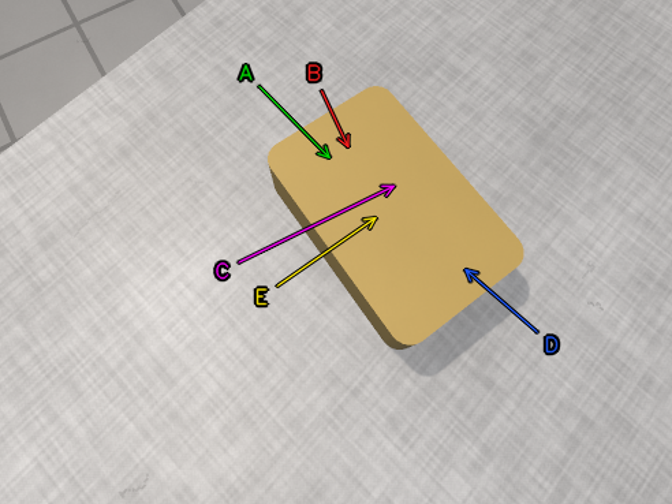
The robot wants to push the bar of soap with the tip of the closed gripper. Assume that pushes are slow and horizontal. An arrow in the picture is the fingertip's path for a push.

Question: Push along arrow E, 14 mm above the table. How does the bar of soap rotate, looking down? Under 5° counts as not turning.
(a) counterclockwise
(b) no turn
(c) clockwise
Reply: b
